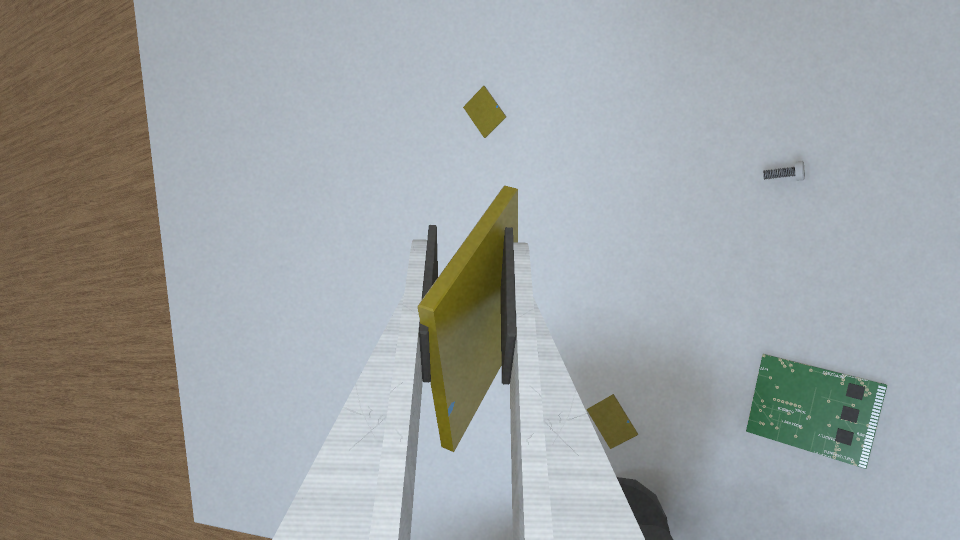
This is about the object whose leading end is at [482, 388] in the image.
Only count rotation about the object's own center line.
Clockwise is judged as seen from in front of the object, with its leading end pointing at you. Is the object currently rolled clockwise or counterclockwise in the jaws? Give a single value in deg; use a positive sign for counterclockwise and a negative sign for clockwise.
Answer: 25.1

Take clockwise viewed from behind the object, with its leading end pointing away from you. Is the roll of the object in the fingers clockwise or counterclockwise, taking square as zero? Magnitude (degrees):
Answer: clockwise, 25.1°

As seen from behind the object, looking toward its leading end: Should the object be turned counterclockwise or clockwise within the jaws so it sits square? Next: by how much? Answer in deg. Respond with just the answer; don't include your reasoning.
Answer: counterclockwise, 25.1°

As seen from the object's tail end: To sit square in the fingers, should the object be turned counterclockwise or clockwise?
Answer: counterclockwise

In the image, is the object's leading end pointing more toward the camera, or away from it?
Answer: away
